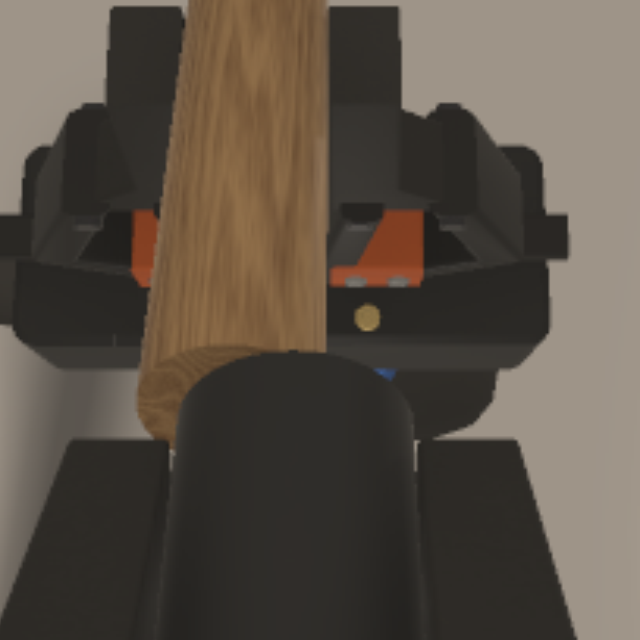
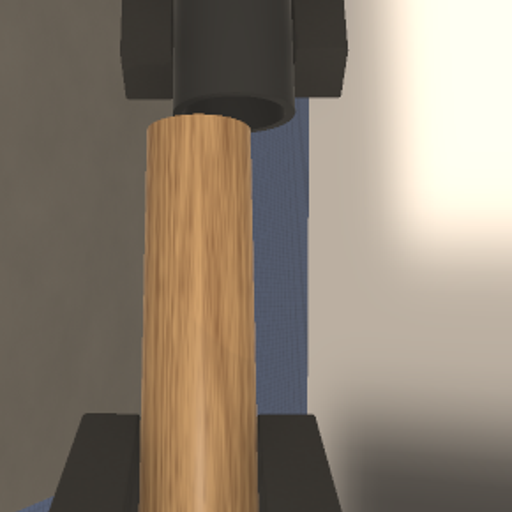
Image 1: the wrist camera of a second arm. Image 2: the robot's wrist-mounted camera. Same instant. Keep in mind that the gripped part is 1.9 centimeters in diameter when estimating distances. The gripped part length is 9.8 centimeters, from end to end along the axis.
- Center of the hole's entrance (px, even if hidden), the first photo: [295, 427]
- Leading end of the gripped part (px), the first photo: [231, 406]
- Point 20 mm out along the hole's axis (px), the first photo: [299, 274]
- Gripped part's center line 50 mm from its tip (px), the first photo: [252, 85]
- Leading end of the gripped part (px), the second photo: [198, 131]
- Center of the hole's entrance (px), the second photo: [233, 114]
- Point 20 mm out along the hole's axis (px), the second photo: [235, 219]
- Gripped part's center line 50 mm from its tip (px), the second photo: [198, 421]
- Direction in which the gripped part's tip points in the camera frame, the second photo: [0.00, -0.94, 0.33]
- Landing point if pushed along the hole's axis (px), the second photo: [198, 111]
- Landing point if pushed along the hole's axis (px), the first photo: [228, 440]
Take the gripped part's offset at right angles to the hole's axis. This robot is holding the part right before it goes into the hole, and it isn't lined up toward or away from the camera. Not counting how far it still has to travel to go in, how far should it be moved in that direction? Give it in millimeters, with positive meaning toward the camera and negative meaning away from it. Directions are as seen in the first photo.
+2 mm
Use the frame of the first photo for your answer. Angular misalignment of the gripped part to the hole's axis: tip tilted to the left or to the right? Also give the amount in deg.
0°
